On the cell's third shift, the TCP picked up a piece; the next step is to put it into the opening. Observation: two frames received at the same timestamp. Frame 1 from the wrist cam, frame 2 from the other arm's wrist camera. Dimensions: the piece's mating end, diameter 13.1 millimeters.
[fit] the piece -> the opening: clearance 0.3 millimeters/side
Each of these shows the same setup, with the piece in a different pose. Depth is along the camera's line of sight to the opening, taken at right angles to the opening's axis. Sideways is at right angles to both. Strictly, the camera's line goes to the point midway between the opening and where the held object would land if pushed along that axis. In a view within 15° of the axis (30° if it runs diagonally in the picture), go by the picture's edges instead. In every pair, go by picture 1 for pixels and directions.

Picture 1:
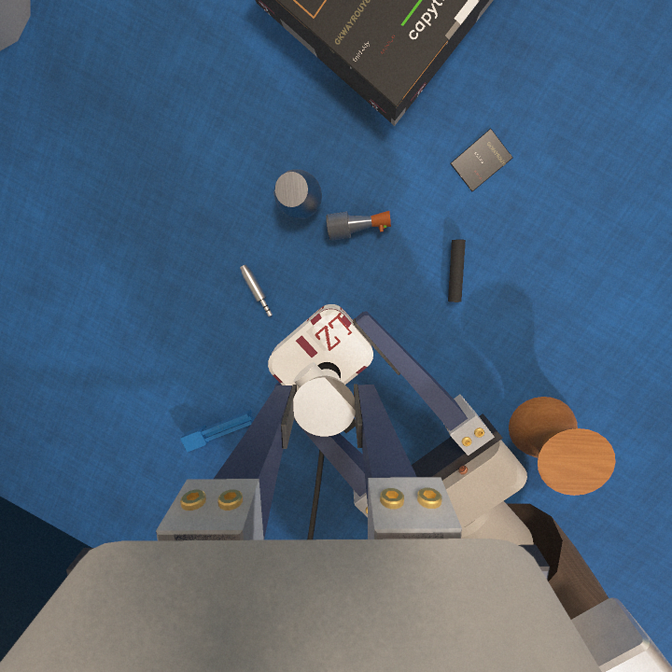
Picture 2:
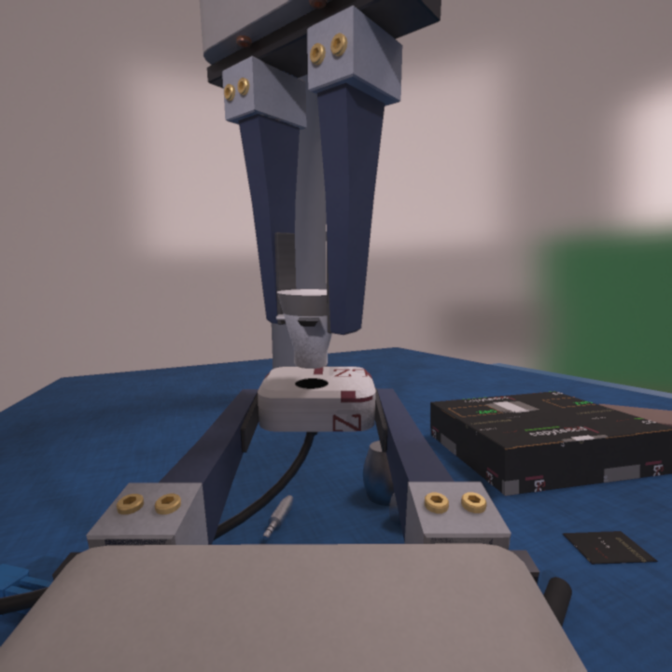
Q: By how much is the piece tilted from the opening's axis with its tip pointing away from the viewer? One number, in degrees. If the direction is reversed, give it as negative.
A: 1
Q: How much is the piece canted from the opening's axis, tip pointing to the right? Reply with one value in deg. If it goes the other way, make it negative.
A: 0
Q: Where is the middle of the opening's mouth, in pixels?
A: (327, 374)

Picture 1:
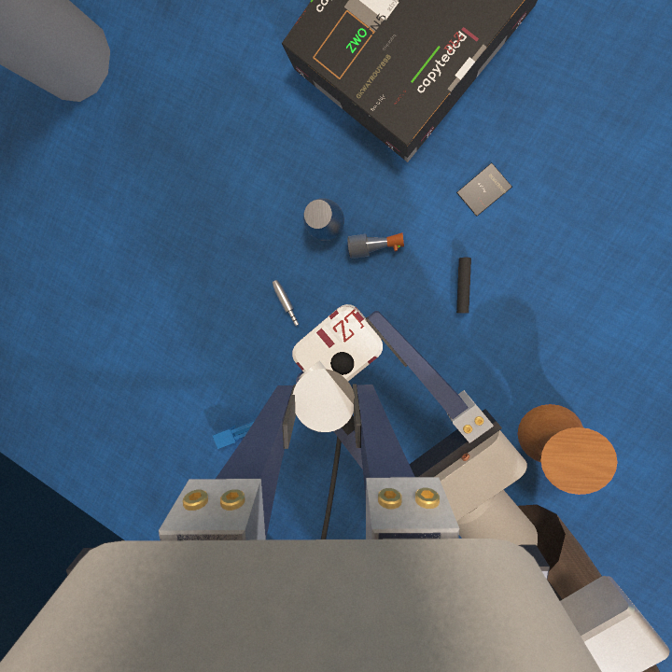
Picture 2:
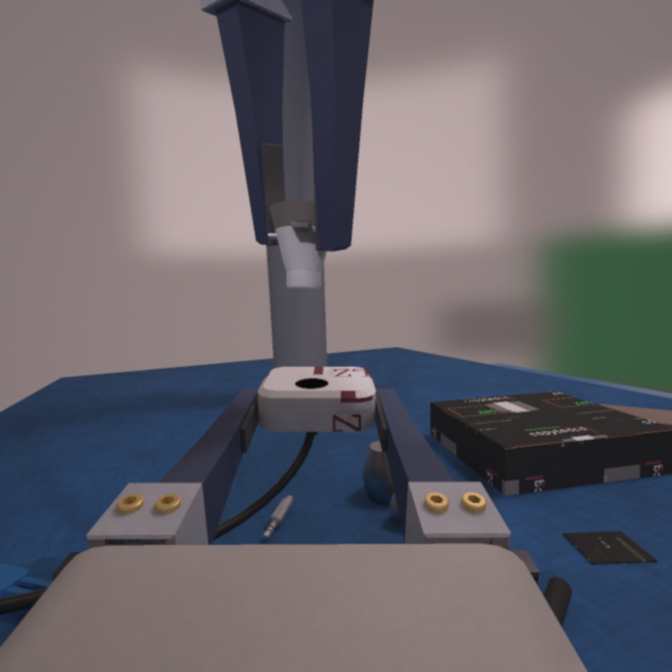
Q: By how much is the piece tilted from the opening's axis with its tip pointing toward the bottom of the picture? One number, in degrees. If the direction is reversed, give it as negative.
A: 7
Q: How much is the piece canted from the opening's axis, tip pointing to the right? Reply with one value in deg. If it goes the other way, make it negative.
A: 5
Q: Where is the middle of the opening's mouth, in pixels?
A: (342, 363)

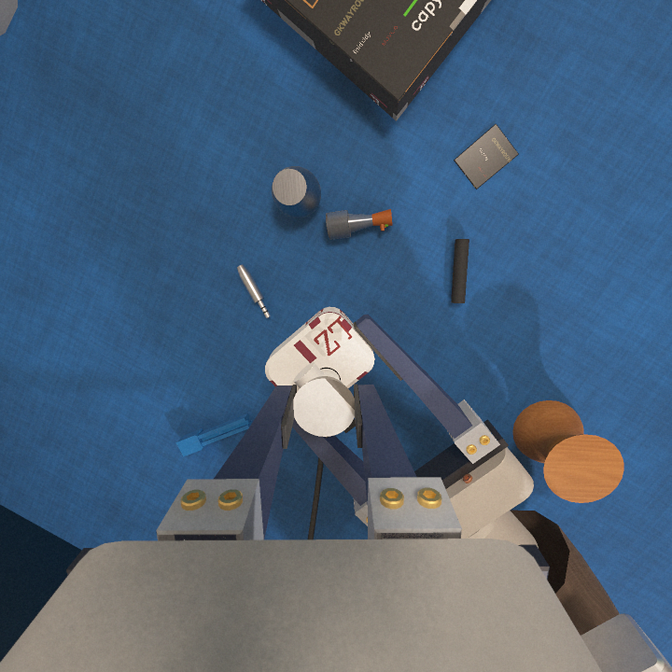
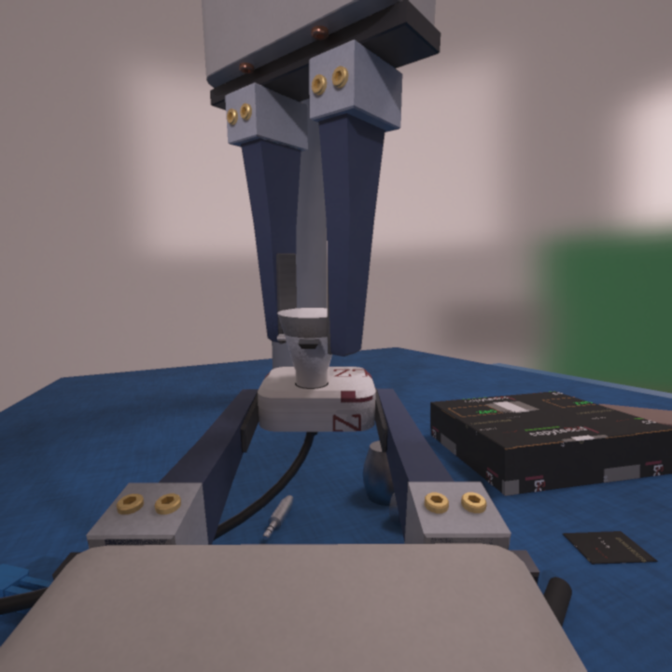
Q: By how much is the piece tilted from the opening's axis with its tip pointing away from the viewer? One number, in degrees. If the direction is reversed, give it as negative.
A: 0
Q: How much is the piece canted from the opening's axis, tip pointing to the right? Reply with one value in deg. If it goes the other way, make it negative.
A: 0
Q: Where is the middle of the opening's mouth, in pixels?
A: (326, 380)

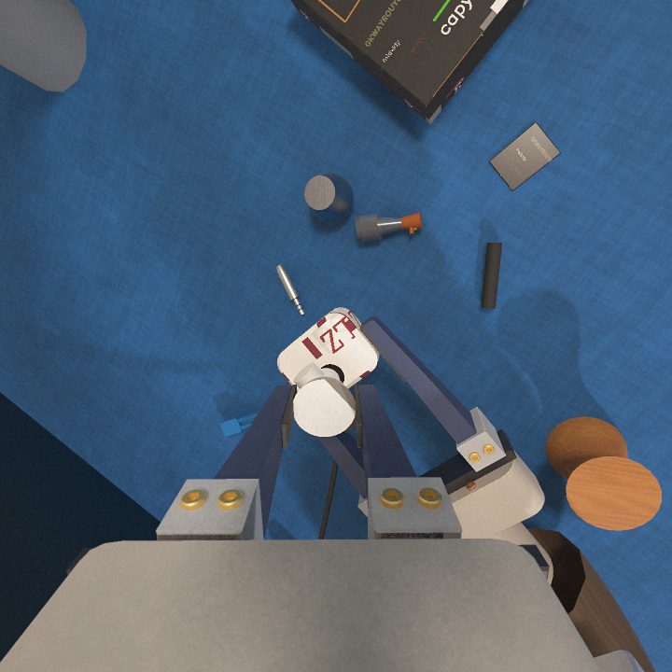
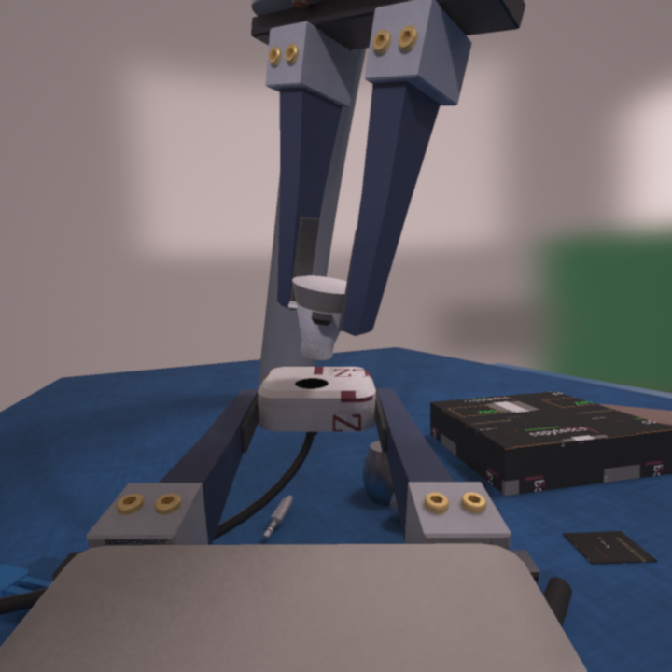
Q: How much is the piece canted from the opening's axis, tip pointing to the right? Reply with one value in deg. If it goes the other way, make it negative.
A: -11
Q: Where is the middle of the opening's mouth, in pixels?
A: (331, 376)

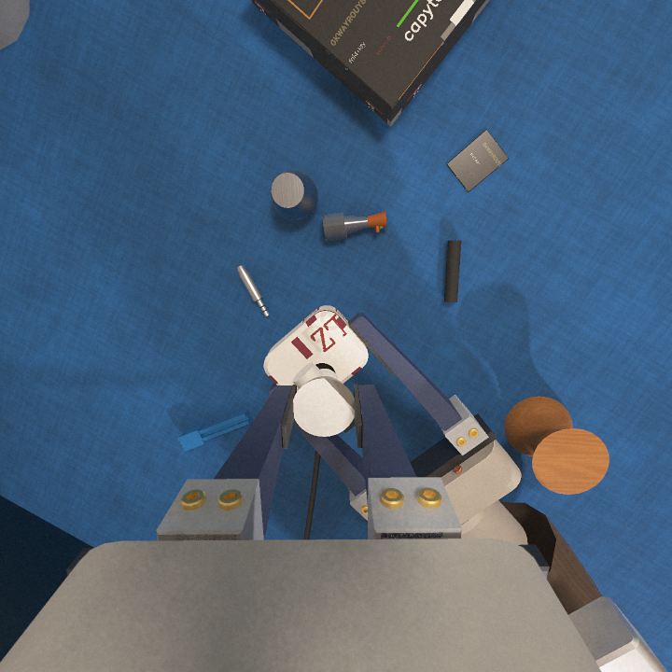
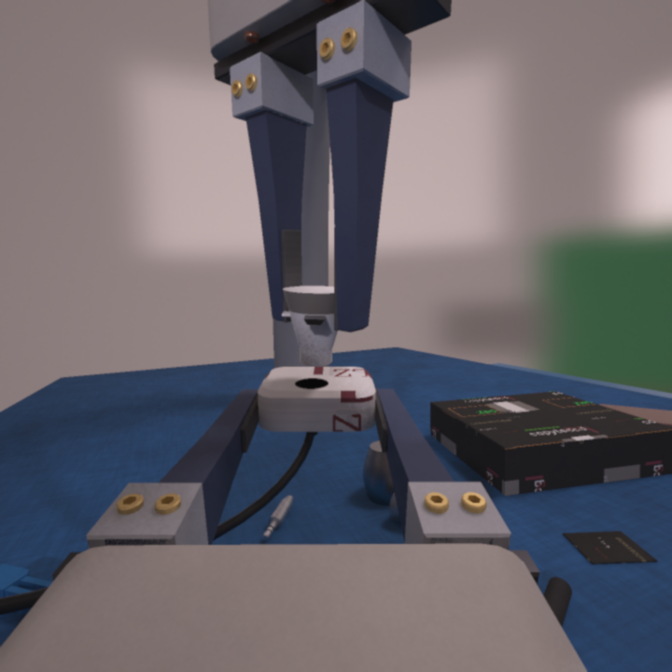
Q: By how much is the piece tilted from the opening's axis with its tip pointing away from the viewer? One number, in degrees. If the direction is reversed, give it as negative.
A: 0
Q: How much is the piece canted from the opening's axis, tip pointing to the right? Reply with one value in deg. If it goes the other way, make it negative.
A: -2
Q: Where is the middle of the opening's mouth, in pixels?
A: (322, 375)
